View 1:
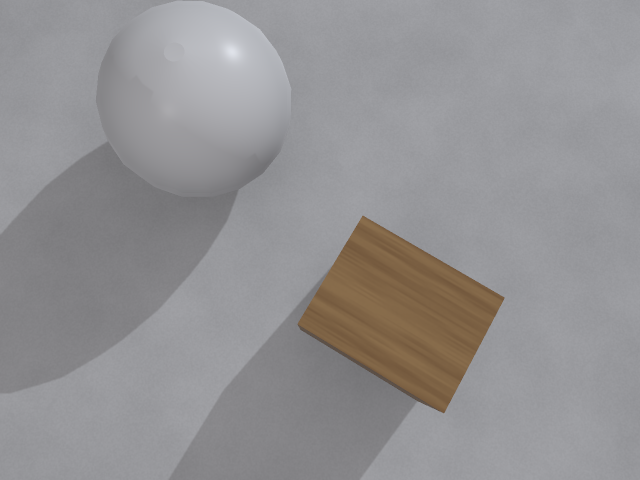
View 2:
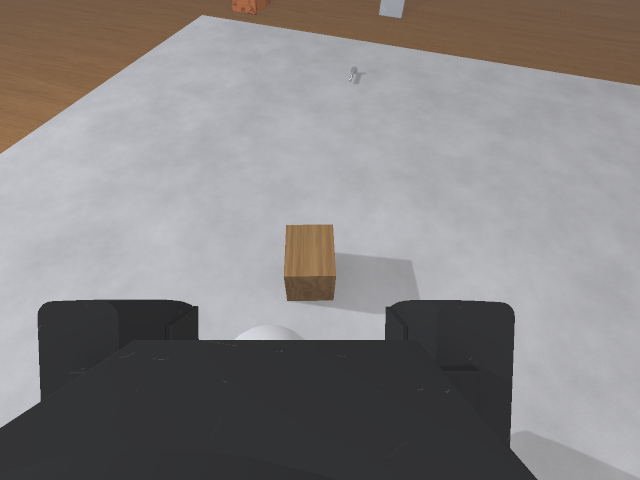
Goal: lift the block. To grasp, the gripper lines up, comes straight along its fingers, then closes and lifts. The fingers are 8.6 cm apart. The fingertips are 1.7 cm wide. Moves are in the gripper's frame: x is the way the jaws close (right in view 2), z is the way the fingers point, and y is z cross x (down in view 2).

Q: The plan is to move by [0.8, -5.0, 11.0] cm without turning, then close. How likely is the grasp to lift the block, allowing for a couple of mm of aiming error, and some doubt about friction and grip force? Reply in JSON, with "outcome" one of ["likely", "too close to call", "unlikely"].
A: {"outcome": "too close to call"}

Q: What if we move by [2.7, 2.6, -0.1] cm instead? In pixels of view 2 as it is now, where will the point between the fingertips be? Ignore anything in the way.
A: [351, 378]

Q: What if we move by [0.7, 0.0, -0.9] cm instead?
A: [307, 329]
